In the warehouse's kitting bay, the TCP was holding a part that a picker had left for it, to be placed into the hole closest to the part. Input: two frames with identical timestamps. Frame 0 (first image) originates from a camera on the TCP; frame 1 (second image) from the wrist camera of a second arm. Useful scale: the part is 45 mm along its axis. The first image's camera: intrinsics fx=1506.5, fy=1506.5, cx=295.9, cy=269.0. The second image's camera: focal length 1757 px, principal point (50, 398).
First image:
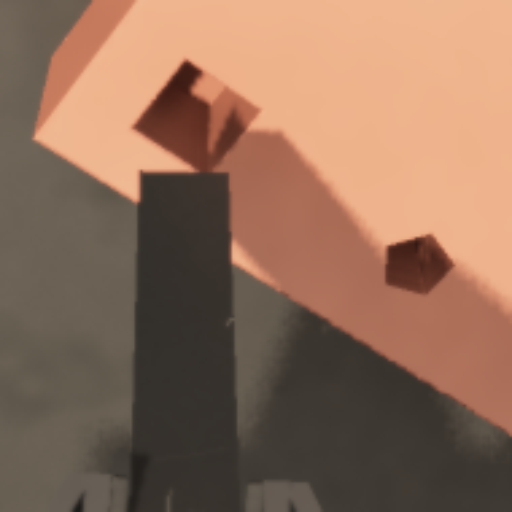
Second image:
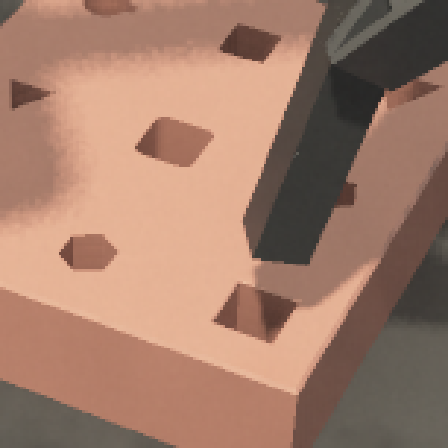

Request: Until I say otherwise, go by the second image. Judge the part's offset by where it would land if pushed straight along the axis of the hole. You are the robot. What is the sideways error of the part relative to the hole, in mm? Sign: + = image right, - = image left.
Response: +1.8 mm
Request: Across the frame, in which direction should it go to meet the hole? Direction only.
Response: left
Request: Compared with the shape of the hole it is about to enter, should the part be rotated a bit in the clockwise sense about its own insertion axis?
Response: Yes
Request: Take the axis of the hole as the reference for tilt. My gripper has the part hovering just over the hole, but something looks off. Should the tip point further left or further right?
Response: Further right.
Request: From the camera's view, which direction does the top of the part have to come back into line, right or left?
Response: Left
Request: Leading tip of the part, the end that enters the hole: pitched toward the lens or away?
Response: Toward the lens
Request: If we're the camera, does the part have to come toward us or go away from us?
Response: away from us
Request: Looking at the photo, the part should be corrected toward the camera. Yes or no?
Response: No
